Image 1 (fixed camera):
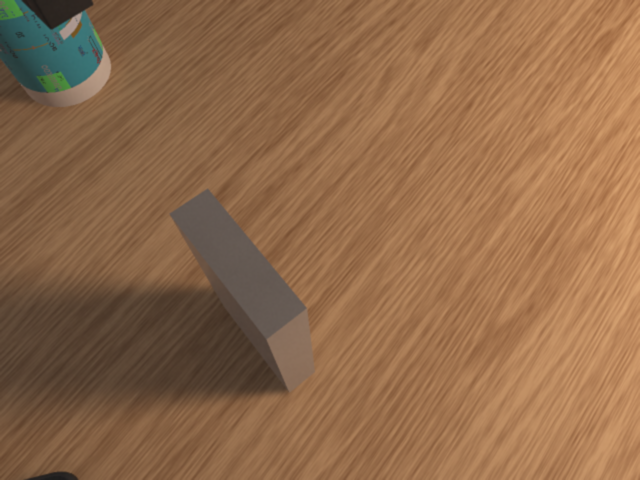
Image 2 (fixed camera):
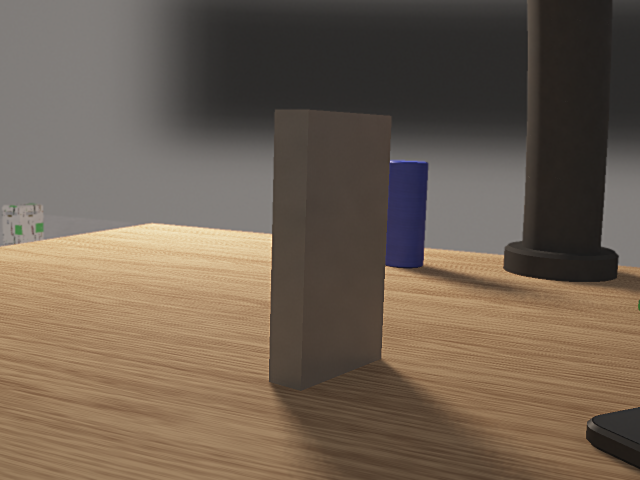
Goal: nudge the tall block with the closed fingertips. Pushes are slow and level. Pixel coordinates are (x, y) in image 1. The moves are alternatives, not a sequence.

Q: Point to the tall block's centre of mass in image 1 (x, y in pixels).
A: (255, 307)

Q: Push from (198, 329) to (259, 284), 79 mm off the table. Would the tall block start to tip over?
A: Yes

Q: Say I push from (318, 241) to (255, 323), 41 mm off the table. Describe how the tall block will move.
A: It starts to tip over.
